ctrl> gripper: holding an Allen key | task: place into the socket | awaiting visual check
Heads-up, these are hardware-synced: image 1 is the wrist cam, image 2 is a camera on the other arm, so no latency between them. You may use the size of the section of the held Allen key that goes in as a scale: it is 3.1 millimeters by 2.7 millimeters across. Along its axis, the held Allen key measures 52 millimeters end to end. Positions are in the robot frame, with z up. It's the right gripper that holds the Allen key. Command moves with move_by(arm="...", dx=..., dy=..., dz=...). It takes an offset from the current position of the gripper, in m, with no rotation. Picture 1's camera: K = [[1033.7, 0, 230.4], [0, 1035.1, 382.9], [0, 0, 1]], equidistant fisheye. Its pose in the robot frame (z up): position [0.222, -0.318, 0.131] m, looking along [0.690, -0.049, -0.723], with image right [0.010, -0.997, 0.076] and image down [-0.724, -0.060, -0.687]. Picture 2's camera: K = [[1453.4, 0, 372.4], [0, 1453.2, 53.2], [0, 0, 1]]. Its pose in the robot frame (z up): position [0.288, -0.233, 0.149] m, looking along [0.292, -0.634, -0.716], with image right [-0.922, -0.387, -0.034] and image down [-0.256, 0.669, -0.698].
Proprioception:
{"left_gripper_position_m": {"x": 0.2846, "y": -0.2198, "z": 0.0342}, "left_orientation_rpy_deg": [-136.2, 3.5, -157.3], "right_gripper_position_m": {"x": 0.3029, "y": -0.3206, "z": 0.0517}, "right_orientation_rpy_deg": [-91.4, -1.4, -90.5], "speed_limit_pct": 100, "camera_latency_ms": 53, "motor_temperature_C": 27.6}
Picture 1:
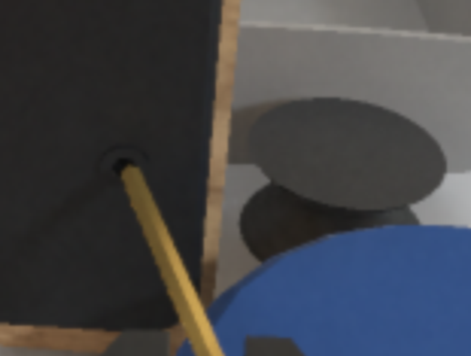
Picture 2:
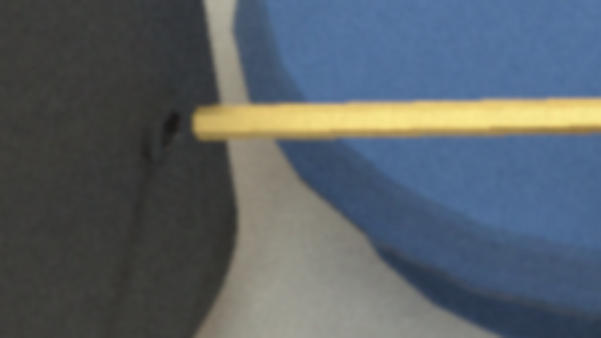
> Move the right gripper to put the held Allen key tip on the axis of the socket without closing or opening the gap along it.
move_by(arm="right", dx=0.0000, dy=0.0010, dz=-0.0008)
